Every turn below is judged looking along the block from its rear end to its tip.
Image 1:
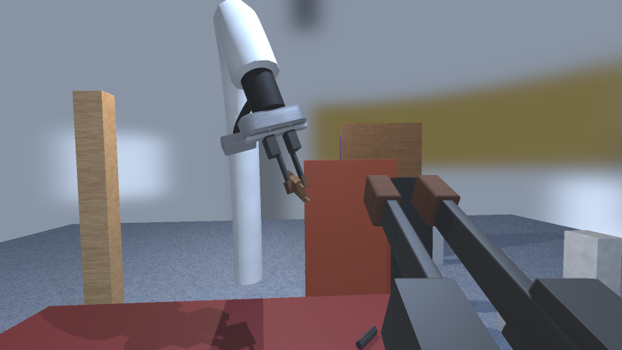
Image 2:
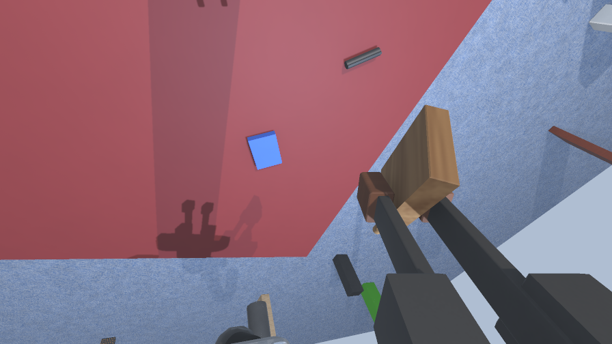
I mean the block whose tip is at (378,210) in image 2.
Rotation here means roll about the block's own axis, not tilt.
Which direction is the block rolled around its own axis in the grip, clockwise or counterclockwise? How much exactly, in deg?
15° clockwise
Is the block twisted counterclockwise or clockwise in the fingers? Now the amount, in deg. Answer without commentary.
15° clockwise
